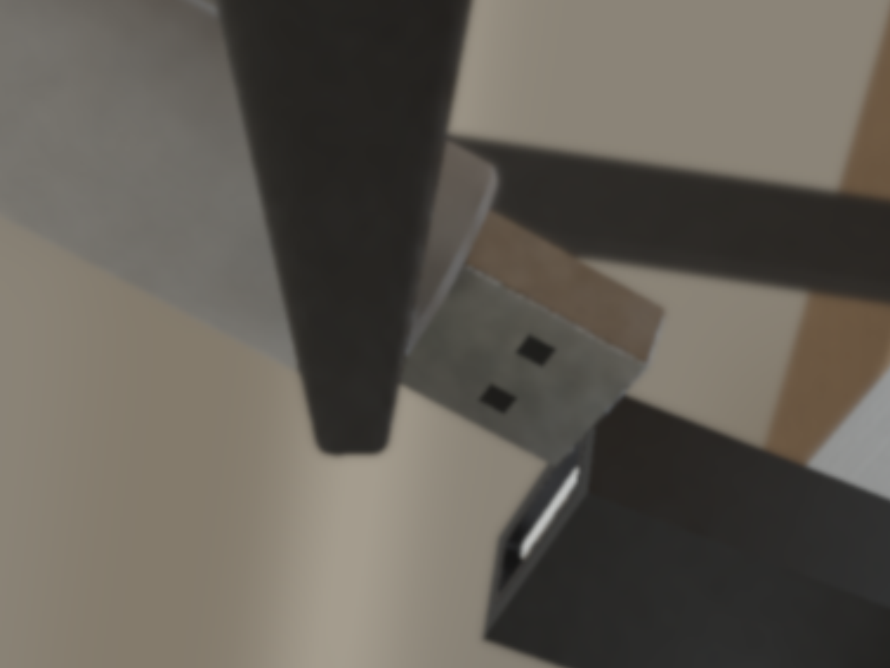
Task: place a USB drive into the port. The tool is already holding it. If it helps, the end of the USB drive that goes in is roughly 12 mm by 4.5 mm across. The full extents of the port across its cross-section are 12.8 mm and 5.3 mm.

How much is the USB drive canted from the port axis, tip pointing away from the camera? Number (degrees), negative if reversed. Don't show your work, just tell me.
-2
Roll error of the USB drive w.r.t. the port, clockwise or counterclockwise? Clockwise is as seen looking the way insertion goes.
Clockwise
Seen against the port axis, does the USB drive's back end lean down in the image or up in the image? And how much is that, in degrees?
7° up
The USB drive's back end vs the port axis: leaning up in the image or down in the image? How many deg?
7° up
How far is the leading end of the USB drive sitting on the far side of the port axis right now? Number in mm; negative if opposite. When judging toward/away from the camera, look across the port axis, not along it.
-13.6
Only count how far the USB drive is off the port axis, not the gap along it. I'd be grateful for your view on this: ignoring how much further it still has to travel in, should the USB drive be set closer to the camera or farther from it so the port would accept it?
farther
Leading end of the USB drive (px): [610, 392]
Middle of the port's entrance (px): [538, 516]
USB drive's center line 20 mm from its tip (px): [307, 226]
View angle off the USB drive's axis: 78°
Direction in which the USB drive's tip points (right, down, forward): [0.88, 0.42, 0.21]
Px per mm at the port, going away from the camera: 3.6
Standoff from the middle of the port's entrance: 2.0 mm
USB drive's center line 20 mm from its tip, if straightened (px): [291, 266]
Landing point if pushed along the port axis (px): [641, 404]
